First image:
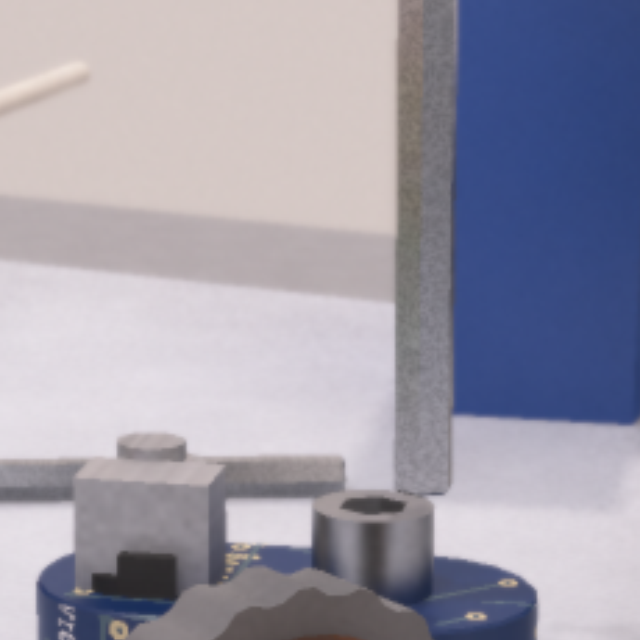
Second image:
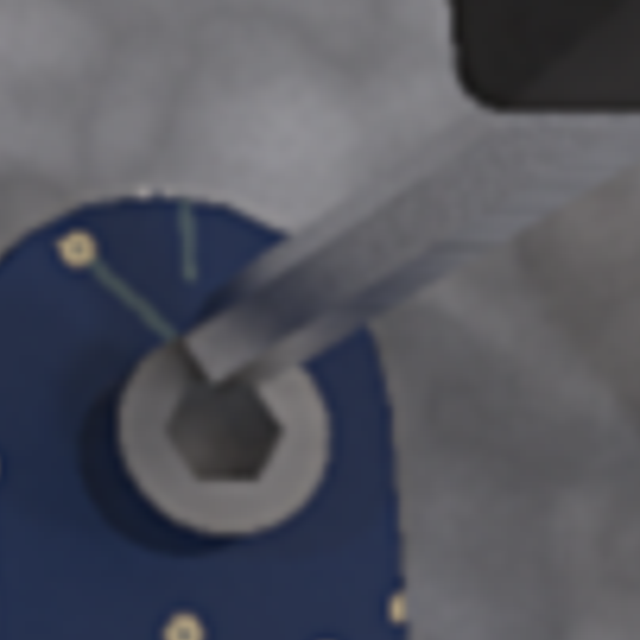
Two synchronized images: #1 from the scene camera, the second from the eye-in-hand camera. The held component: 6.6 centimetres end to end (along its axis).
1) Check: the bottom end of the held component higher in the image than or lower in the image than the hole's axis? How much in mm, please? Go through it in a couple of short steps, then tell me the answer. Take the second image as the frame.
Tip at [234, 340], hole at [224, 430]
Gap along the axis ≈ 1.4 mm
Pushed straight in, it lands at [224, 347]
Its miss has a component of 83.2 px toward the top of the picture
Scale that way ≈ 23.56 px/mm
Offset = 83.2 / 23.56 = 3.5 mm
So: Higher, 3.5 mm
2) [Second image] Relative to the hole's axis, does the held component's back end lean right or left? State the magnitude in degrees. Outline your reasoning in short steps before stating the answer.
Tip at [234, 340]
30 mm back along its center line: [514, 159]
If it were straight, that would be at [515, 152]
The difference has a component of 1.9 px left
At about 29.41 px/mm, that's 1.9 / 29.41 = 0.1 mm
Its back end leans asin(0.1 / 30) = 0° that way
So: 0°
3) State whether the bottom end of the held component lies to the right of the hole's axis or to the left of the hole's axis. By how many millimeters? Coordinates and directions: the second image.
Right, 0.2 mm
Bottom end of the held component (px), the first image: [423, 489]
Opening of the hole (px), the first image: [373, 505]
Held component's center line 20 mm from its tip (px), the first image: [425, 205]
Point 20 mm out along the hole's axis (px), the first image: [377, 223]
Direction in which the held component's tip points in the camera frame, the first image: [-0.03, 0.94, 0.34]
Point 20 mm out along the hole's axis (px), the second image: [396, 326]
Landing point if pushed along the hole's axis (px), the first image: [422, 509]
